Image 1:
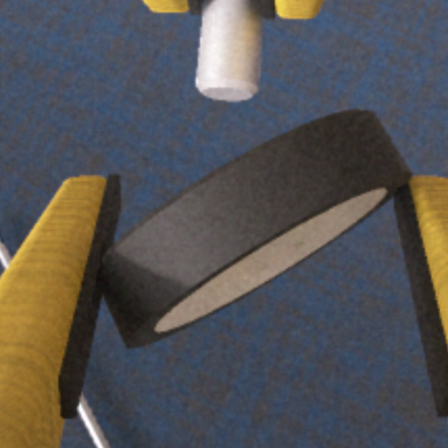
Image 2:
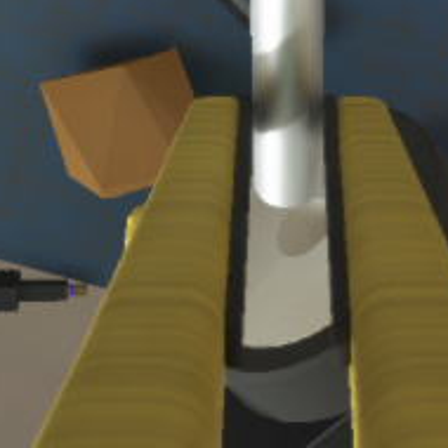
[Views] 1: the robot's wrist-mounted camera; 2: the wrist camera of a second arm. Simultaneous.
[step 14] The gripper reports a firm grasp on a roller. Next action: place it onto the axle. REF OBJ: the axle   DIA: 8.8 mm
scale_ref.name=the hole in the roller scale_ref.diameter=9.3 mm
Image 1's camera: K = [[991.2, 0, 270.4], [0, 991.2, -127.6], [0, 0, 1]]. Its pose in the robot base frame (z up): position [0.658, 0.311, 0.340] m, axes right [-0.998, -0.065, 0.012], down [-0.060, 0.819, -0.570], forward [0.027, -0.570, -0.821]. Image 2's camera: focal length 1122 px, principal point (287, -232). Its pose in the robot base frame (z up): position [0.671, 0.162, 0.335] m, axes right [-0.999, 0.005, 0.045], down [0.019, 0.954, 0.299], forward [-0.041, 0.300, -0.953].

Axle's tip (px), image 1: (226, 94)
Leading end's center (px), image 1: (238, 193)
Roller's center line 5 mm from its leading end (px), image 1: (256, 226)
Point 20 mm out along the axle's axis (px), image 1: (213, 247)
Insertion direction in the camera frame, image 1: [0.07, -0.88, 0.47]
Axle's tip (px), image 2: (287, 187)
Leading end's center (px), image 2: (304, 226)
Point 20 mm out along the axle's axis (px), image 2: (287, 295)
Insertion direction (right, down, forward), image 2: [0.00, -0.91, -0.41]
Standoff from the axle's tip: 12 mm
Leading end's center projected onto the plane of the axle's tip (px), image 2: (304, 159)
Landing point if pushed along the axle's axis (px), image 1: (245, 104)
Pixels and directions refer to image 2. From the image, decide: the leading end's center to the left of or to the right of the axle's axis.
Right
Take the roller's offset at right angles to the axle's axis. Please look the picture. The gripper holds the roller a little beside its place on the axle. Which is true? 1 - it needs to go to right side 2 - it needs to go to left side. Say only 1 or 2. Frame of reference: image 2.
2
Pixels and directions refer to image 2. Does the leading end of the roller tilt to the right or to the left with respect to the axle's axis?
Left
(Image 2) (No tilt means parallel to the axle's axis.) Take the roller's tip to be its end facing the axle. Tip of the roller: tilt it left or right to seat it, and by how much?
Right by 33°
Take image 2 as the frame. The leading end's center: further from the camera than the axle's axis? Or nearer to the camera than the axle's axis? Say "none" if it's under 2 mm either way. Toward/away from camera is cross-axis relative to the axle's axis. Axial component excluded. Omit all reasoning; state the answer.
Further
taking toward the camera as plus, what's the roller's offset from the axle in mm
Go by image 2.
-5 mm
